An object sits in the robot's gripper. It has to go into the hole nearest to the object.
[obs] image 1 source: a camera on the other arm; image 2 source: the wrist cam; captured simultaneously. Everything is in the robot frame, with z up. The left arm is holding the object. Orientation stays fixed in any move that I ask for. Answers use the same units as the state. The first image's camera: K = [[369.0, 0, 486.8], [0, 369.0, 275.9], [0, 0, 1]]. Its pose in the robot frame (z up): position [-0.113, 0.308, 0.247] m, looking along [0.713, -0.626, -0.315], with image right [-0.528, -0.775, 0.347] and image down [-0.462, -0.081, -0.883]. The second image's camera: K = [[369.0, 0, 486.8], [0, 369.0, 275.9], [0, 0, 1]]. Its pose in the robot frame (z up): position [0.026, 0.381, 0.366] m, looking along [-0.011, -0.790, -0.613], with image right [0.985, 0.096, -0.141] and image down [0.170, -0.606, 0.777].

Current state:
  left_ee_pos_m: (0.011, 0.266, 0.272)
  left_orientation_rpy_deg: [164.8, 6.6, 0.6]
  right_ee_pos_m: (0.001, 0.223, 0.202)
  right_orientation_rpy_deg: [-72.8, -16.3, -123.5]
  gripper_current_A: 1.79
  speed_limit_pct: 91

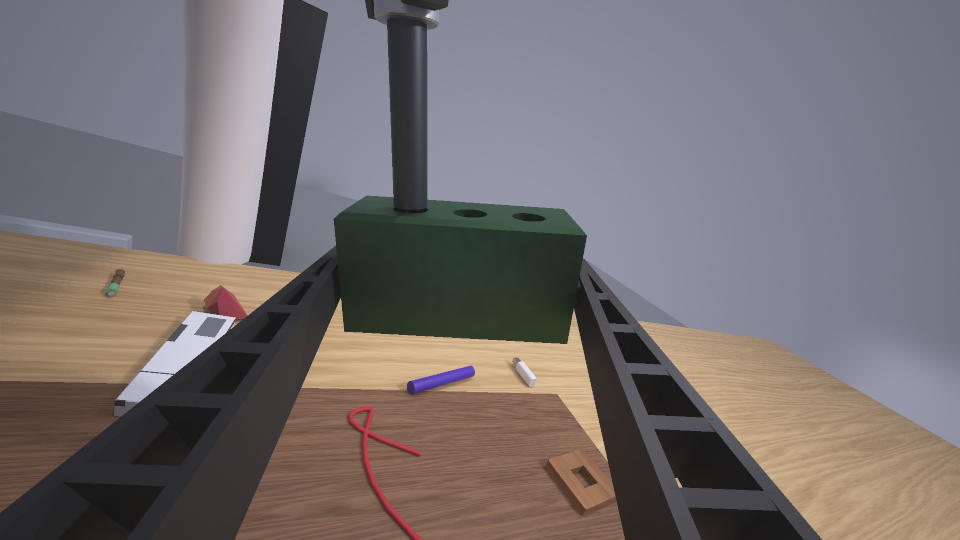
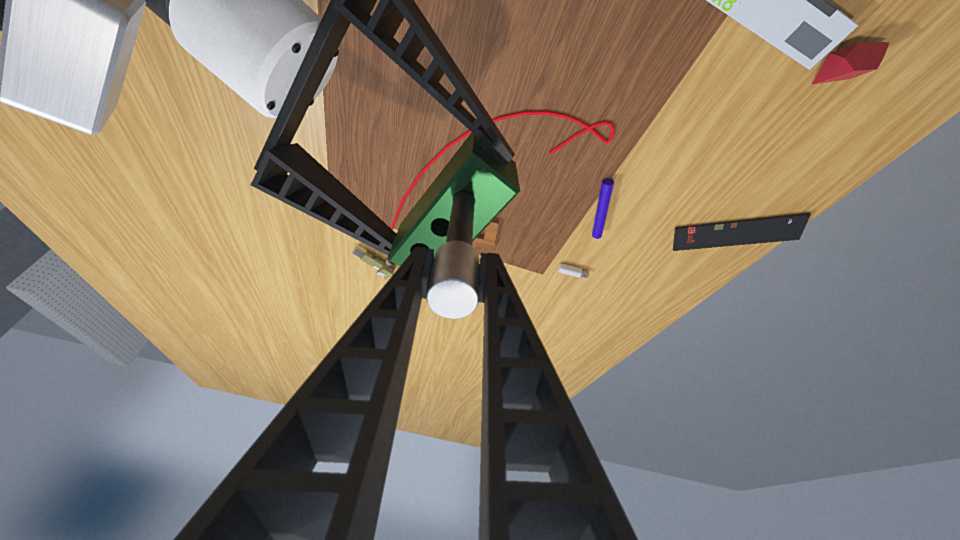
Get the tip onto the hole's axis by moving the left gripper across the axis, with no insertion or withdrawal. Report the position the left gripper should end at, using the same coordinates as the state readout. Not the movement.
(0.011, 0.266, 0.272)
